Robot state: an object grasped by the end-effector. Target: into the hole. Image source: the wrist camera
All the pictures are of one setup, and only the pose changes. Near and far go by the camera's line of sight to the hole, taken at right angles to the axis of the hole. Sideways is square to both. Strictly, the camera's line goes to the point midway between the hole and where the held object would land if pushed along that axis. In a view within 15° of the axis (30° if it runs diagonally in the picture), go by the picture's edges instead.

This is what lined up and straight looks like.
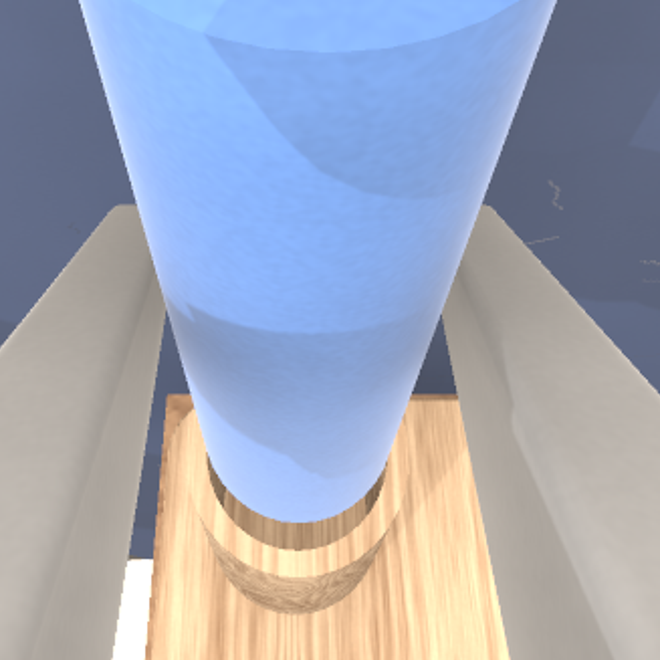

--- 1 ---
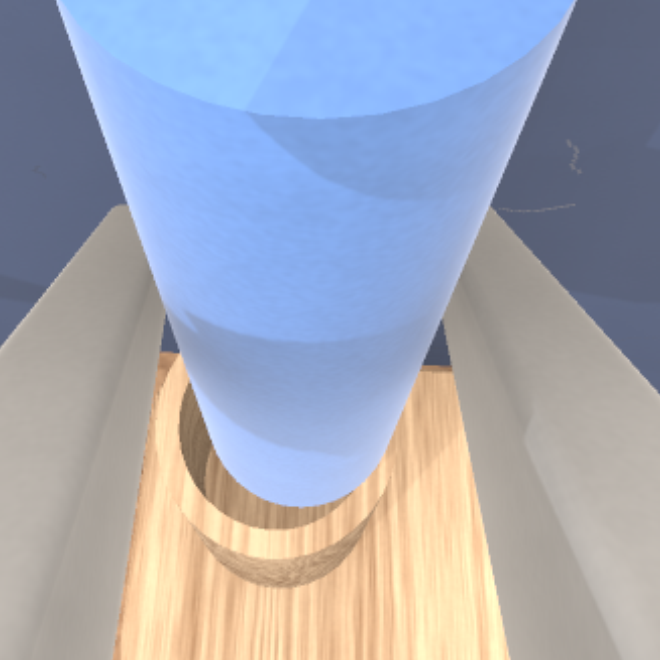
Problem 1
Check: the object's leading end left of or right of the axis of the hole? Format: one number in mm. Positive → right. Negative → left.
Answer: +3
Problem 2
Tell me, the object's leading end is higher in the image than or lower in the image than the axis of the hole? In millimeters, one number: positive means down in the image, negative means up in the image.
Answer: -2
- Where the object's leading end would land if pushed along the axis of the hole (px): (299, 407)

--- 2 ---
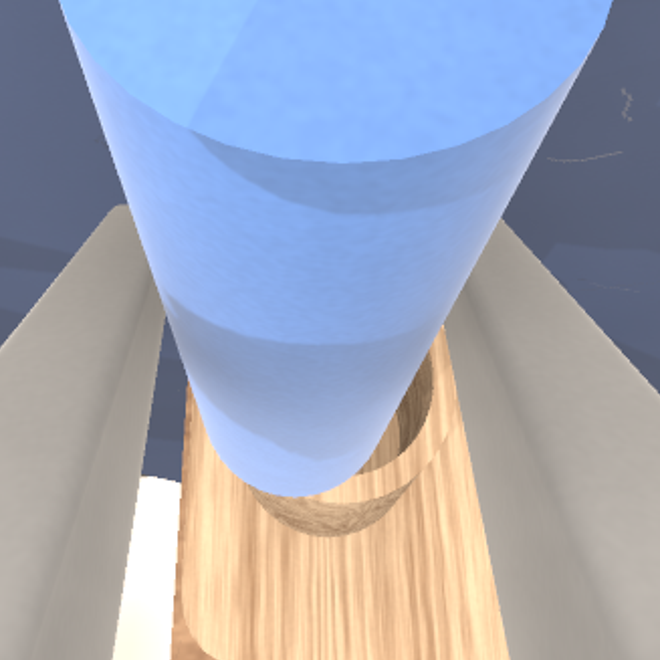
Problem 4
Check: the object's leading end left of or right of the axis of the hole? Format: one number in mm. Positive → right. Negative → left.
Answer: -7
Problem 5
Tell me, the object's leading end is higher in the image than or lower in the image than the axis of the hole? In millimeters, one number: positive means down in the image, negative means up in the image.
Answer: +4
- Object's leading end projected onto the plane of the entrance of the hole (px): (294, 397)

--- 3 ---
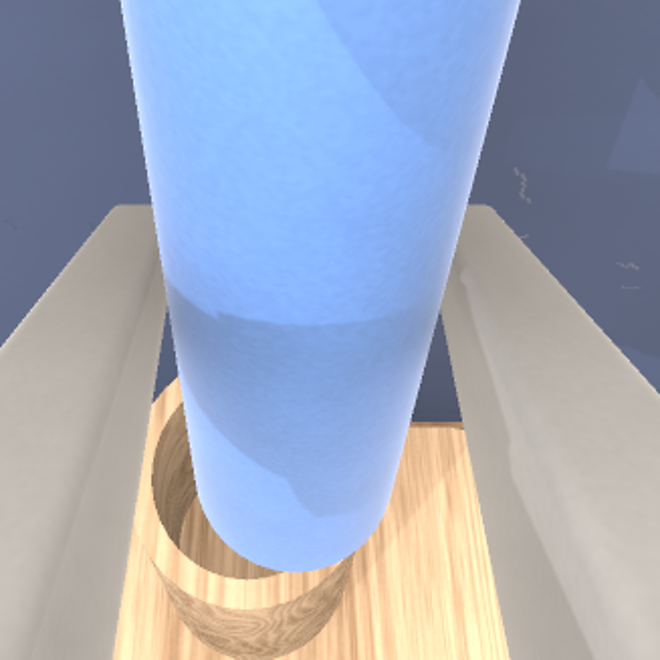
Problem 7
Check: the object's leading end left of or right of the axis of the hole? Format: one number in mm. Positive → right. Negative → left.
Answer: +6
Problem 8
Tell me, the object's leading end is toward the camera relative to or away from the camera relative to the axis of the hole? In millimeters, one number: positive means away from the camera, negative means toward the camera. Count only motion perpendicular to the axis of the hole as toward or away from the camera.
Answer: -2
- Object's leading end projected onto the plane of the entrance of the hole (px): (293, 481)

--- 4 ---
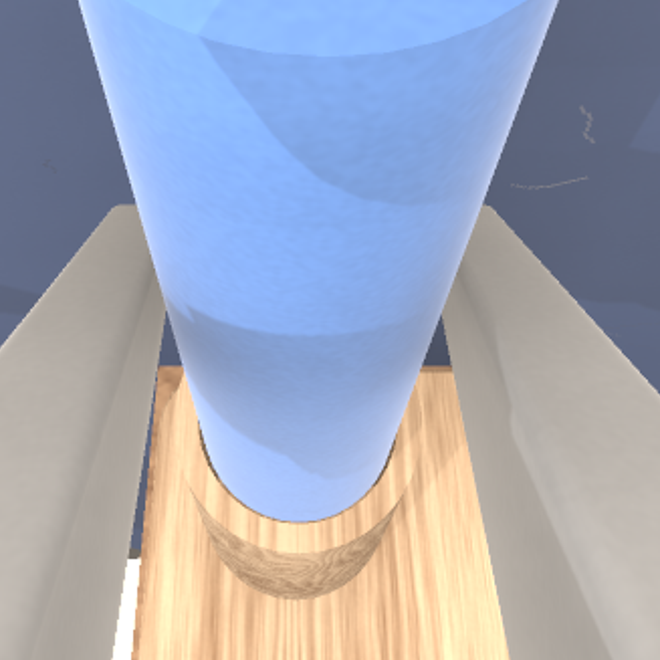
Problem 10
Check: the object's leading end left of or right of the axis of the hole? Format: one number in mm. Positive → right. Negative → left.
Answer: 0
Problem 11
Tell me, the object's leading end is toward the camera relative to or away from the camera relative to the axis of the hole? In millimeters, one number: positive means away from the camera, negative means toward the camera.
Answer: -1
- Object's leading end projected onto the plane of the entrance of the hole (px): (298, 416)

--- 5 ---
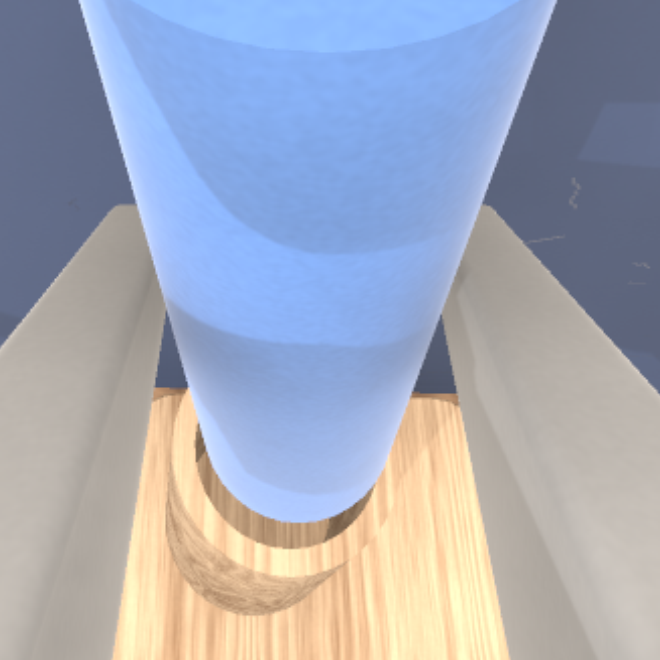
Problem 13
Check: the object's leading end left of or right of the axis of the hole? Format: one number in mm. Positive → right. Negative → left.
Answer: 0
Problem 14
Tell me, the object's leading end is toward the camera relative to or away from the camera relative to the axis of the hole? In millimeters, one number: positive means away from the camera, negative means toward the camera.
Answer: 0
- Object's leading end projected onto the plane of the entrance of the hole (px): (287, 439)
